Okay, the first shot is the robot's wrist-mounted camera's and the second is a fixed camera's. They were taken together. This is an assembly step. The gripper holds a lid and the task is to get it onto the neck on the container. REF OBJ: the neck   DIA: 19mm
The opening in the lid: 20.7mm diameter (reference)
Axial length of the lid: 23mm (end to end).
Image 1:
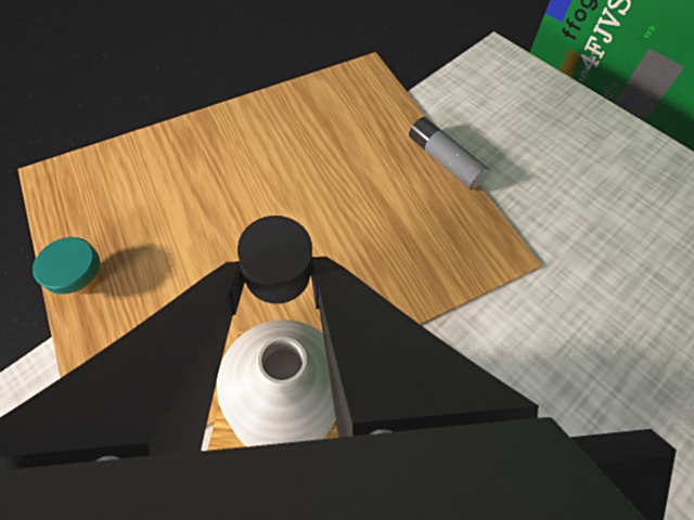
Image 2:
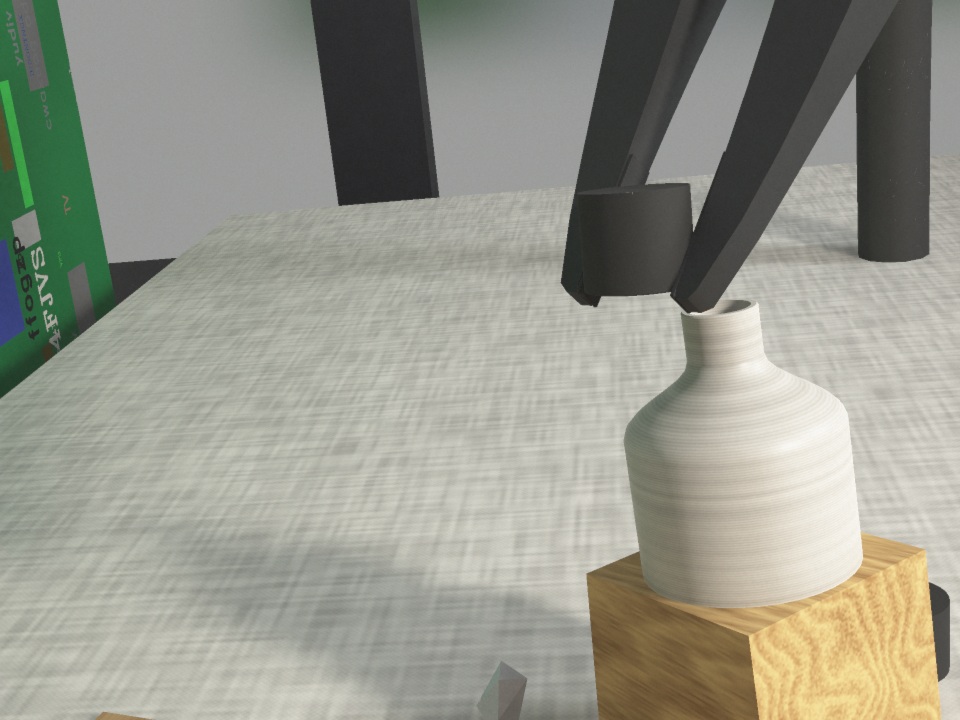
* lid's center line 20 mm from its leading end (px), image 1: [275, 251]

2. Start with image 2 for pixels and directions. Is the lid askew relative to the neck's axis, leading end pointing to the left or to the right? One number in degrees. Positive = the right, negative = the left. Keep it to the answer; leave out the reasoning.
-4

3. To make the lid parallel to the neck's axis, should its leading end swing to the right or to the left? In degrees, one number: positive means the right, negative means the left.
4
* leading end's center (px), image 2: [640, 288]
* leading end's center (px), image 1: [277, 272]
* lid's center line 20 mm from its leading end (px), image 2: [633, 200]
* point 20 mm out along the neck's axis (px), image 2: [709, 227]
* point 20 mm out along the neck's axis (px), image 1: [281, 342]

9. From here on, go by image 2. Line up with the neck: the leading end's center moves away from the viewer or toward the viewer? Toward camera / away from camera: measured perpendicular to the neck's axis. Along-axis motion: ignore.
away

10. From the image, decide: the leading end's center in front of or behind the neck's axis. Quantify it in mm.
in front, 25 mm

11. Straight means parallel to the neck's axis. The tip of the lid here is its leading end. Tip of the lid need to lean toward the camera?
No
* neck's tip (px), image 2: [719, 307]
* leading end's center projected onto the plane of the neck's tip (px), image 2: [647, 339]

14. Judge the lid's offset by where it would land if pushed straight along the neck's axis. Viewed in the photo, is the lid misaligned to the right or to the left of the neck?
Left

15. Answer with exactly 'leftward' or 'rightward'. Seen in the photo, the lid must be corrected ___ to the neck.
rightward
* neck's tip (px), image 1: [282, 359]
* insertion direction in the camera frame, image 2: [0.16, 0.96, 0.22]
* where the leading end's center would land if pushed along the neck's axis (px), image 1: [278, 286]

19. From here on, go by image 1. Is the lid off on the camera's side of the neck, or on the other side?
the other side

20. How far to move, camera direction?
31 mm toward the camera.
